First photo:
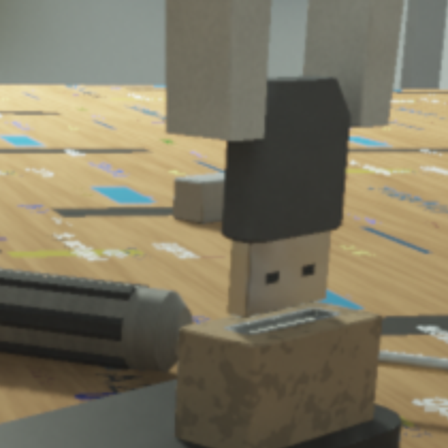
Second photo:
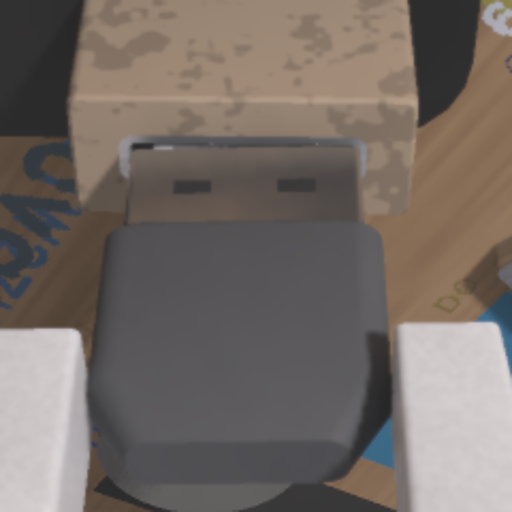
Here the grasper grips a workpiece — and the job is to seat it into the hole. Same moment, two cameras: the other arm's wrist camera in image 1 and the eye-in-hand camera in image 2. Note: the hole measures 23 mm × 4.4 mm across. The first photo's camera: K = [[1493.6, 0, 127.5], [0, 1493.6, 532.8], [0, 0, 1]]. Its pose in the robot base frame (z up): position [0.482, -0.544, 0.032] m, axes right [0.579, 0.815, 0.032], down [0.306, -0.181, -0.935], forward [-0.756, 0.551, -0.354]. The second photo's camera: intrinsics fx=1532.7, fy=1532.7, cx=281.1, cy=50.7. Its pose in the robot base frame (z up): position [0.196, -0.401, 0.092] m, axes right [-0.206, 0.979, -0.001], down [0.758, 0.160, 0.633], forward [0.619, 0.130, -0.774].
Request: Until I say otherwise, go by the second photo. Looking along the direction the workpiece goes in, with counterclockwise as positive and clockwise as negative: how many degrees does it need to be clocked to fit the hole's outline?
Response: -2°

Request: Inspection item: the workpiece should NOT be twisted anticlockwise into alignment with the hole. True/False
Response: True

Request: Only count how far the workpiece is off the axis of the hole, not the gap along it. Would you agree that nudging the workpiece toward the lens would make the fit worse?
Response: Yes

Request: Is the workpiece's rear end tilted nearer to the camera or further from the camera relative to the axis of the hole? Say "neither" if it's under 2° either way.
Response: neither
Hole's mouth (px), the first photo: [283, 320]
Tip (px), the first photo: [278, 306]
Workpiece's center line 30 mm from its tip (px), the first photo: [290, 117]
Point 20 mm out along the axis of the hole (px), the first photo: [292, 196]
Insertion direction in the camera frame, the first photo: [-0.03, 0.93, 0.35]
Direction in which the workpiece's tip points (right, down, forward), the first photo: [-0.03, 0.93, 0.35]
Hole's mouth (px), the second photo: [242, 159]
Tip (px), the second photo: [246, 160]
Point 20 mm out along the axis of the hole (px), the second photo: [238, 310]
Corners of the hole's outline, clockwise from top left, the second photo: [128, 142], [357, 144], [355, 176], [130, 174]
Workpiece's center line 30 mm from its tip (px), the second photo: [239, 405]
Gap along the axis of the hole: 2.0 mm
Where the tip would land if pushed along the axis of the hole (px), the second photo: [246, 147]
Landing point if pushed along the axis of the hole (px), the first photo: [277, 318]
